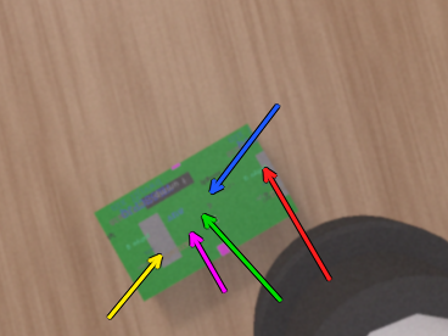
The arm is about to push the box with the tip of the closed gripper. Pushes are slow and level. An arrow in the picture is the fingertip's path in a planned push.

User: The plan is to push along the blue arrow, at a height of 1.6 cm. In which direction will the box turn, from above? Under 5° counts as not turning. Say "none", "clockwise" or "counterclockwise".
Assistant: none
